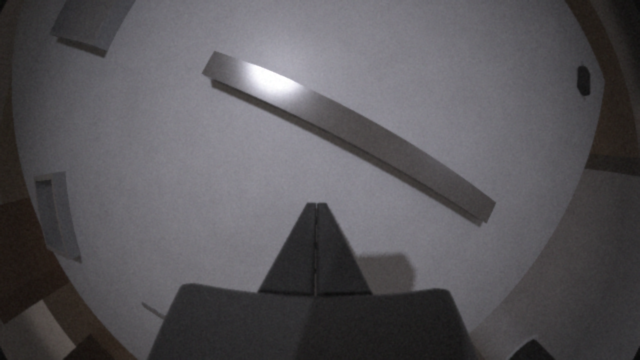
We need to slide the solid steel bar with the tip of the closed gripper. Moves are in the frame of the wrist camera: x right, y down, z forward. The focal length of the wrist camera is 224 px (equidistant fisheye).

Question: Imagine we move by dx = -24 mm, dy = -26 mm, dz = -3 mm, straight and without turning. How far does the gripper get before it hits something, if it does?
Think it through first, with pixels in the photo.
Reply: Path of the gripper's tip: (316, 207) to (279, 167)
Height above the table: 10 mm to 10 mm
Nothing is in the way.
Answer: All the way
